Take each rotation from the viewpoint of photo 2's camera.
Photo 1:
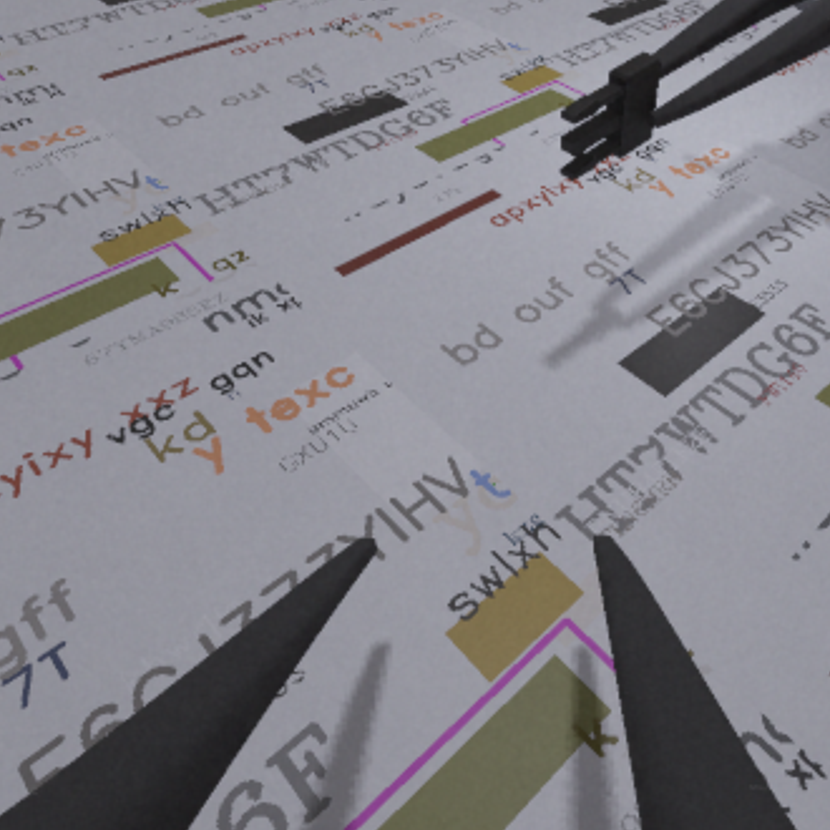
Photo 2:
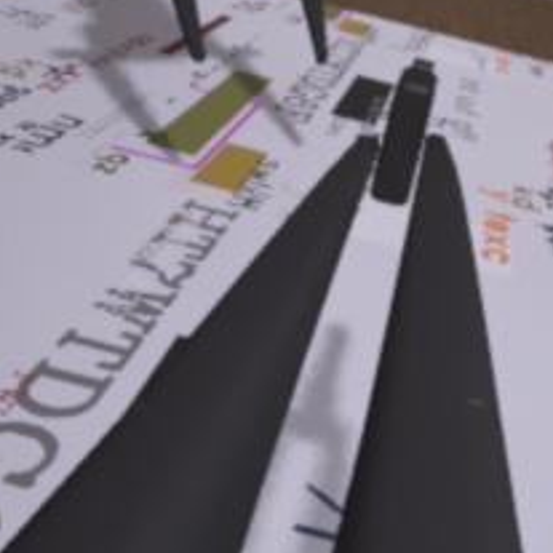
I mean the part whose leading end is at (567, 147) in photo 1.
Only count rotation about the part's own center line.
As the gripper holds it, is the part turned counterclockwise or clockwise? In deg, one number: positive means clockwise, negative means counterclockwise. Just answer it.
15
